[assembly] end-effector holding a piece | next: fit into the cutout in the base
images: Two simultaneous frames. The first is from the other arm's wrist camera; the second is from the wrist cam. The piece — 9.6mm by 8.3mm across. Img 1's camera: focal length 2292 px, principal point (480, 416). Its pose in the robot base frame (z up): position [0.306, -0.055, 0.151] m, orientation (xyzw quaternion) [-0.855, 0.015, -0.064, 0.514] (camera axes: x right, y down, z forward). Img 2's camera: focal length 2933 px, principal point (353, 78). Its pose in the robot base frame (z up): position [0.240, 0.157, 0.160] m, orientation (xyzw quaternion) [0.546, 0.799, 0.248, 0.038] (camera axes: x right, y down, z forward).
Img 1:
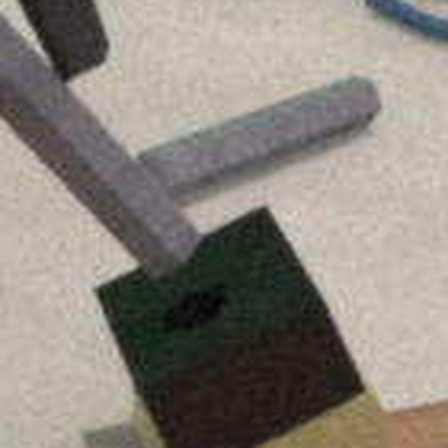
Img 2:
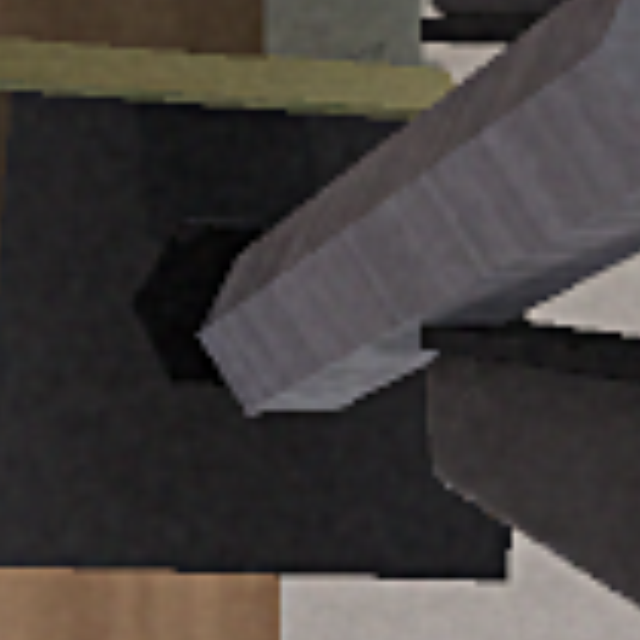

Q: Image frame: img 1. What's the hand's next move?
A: Swing the piece's rear end 15° to the right, pivoting on its tip. Twist it 4° clockwise, as seen from its rear end. Shift the piece 0.0007 m to the left and 0.0014 m toward the viewer. Then guide it straight in.
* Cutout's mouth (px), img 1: (195, 307)
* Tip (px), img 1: (172, 250)
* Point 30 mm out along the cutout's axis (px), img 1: (95, 111)
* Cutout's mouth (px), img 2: (226, 305)
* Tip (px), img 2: (286, 332)
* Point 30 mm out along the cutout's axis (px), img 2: (378, 355)
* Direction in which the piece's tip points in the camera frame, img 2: [-0.28, 0.25, 0.93]
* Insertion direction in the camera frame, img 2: [-0.27, 0.00, 0.96]
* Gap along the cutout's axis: 0.0079 m
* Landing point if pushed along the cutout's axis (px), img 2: (250, 320)
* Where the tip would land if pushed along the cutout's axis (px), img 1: (197, 300)
